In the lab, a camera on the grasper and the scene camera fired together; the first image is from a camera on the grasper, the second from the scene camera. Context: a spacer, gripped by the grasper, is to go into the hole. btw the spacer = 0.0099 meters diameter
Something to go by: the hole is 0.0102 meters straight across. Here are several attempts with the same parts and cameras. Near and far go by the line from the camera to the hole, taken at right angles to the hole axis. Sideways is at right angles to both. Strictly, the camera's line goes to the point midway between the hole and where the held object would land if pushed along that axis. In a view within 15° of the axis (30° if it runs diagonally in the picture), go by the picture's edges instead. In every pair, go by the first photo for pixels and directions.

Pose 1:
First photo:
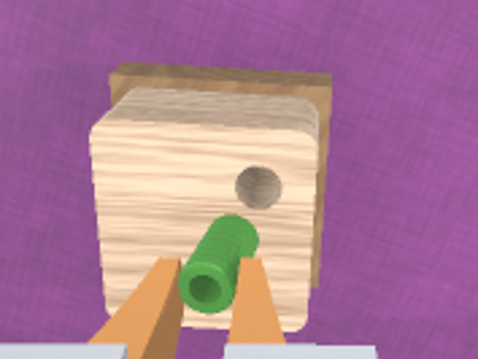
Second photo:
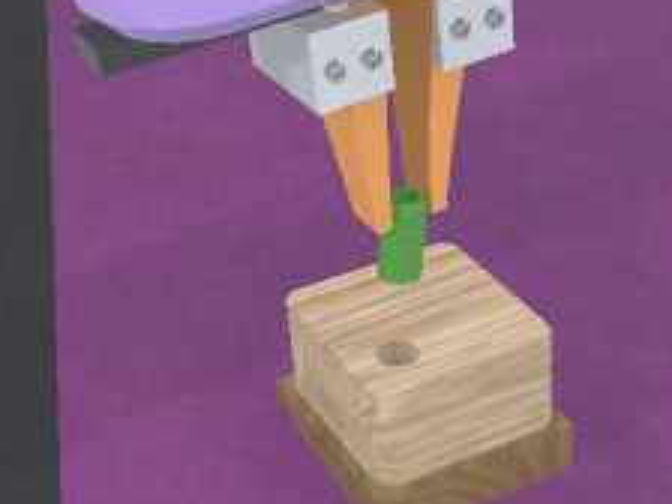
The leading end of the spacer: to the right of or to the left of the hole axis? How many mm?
left, 2.5 mm

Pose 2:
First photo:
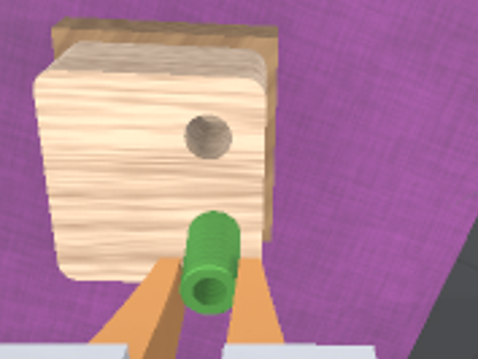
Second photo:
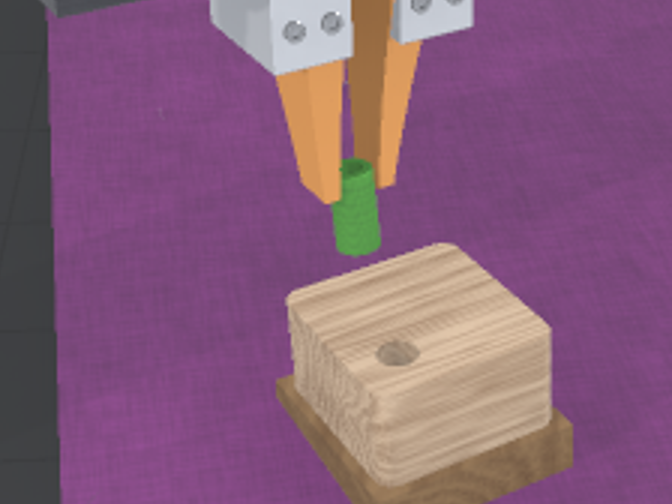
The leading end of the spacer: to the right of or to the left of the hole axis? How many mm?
right, 4.6 mm

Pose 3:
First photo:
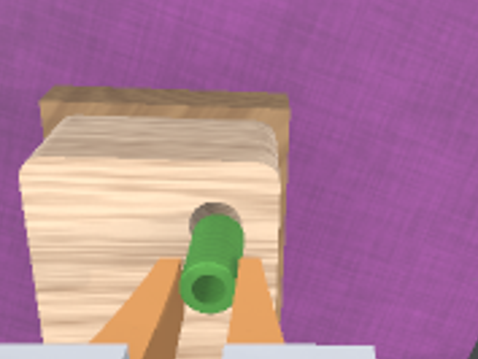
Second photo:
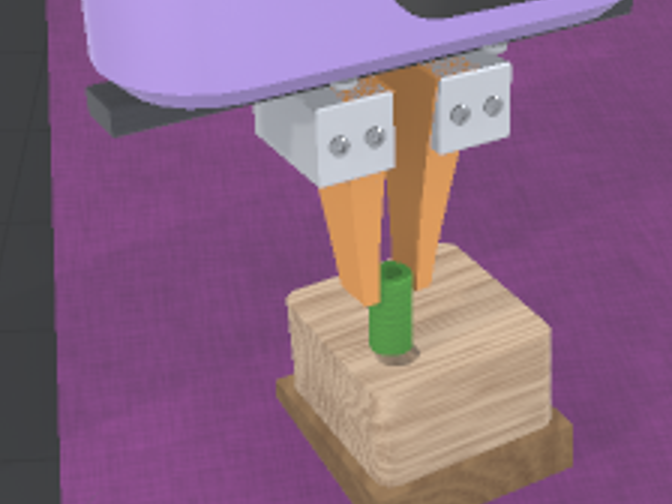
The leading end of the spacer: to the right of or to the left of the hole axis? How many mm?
right, 0.9 mm

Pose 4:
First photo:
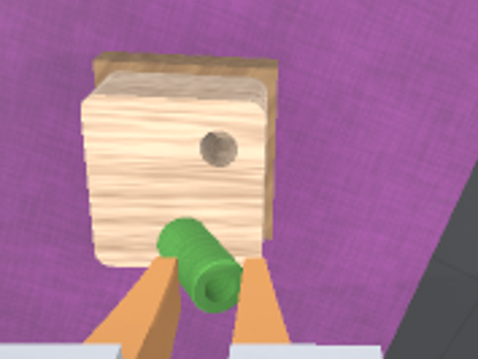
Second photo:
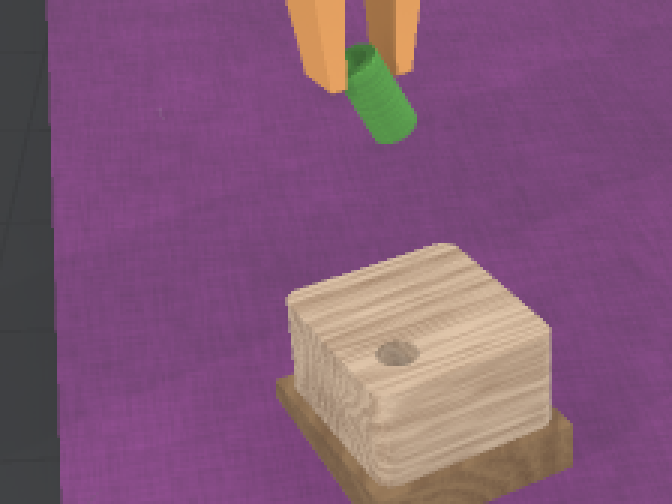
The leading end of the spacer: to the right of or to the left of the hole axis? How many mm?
left, 2.2 mm

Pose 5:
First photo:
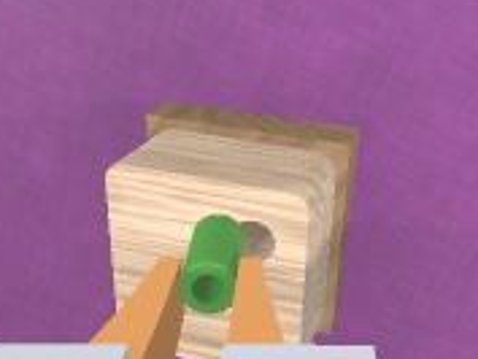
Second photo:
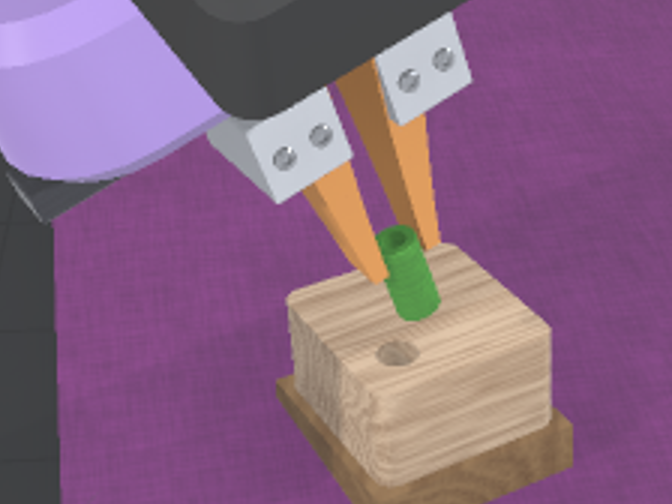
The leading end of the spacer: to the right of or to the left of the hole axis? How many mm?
left, 6.0 mm
